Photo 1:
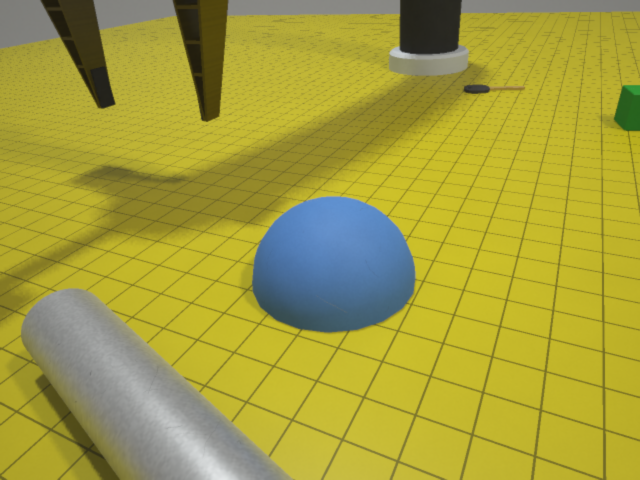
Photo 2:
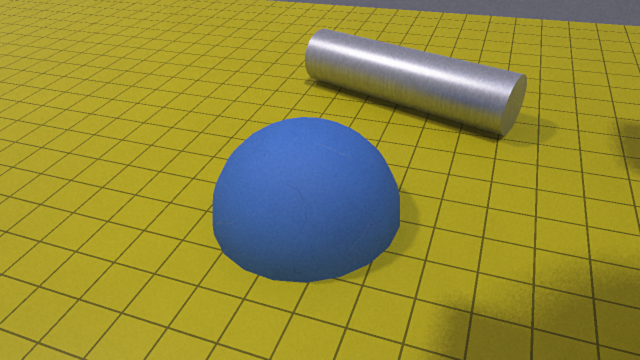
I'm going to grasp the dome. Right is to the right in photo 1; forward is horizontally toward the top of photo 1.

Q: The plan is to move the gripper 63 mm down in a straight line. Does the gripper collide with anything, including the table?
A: Yes
